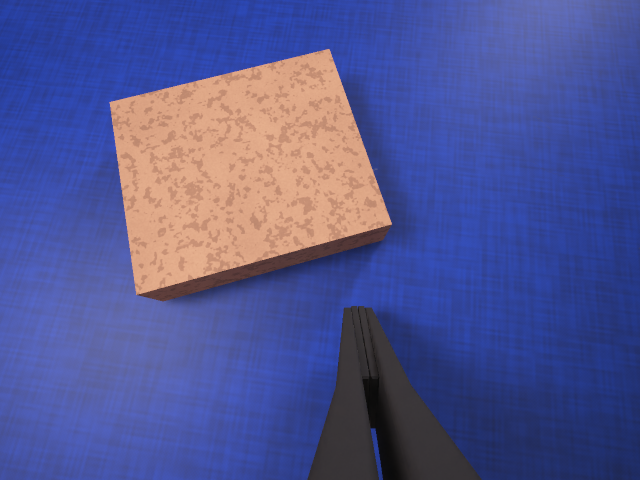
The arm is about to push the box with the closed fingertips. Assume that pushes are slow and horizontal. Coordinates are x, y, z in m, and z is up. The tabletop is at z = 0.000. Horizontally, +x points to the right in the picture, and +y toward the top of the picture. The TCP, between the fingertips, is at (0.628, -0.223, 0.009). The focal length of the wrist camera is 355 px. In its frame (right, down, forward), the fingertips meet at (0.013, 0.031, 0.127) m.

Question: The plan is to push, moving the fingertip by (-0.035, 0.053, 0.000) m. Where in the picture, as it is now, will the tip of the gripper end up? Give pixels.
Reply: (264, 191)

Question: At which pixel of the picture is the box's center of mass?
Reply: (248, 172)

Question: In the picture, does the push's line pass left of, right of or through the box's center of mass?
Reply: Through it

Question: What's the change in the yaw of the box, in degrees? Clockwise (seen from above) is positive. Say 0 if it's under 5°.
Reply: 0
